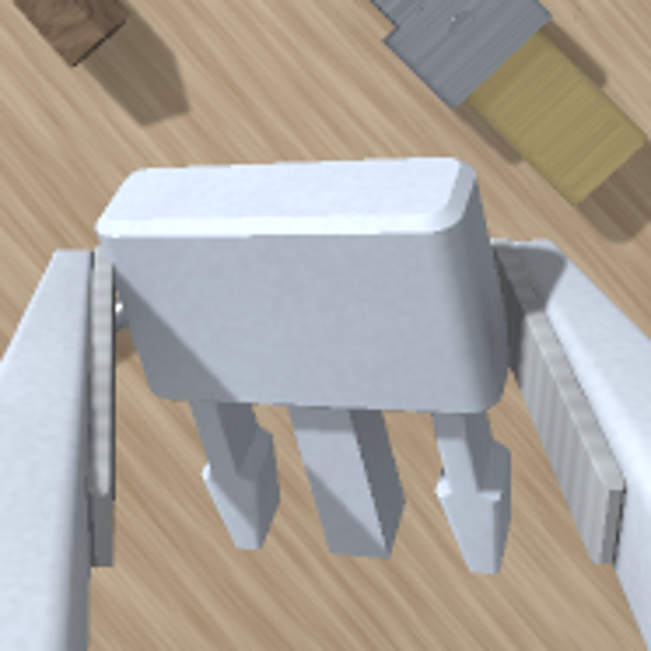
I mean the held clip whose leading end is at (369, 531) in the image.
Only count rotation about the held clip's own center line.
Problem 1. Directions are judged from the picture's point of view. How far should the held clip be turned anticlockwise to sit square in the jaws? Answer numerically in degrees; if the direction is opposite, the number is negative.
22

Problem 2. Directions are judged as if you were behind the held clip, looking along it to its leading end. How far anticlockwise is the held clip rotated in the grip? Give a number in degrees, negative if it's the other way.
-22
